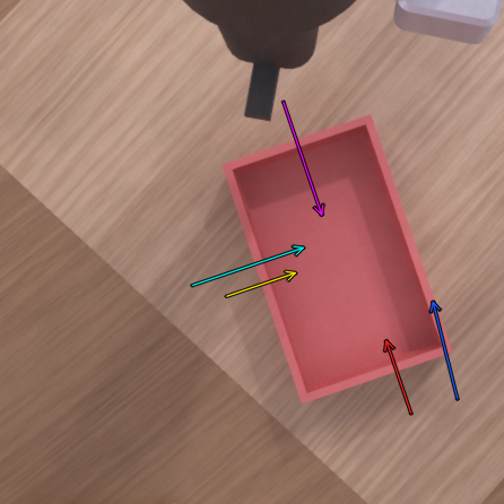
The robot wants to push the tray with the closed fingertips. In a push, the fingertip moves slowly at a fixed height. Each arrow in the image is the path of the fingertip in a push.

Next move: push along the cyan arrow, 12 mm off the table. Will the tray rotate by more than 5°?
Yes.
